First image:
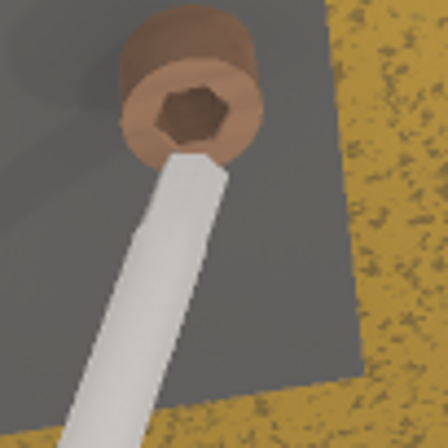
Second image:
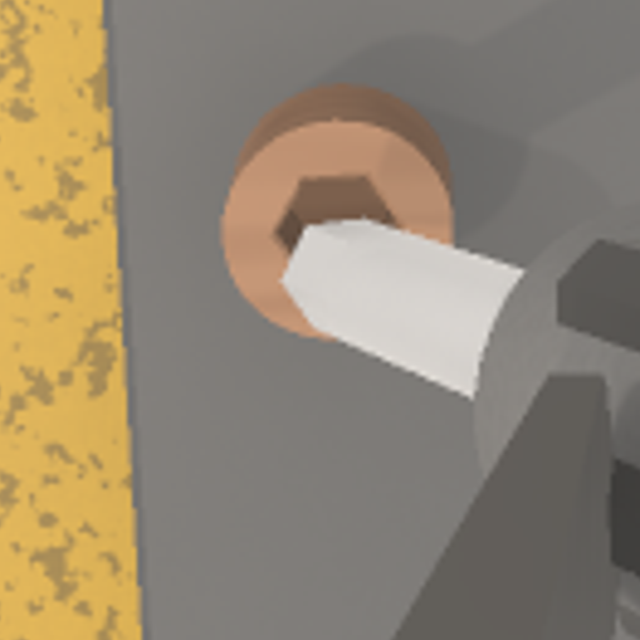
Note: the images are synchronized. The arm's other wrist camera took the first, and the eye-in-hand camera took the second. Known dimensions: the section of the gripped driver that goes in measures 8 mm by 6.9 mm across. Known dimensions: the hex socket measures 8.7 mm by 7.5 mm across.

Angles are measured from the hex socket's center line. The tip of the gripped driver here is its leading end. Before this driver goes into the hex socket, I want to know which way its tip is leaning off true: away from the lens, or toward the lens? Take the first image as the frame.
Toward the lens

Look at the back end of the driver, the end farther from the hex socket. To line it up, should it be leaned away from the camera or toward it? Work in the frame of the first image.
Toward it

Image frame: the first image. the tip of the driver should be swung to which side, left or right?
left

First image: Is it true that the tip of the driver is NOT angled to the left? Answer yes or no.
yes

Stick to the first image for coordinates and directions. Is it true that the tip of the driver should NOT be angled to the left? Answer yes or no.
no
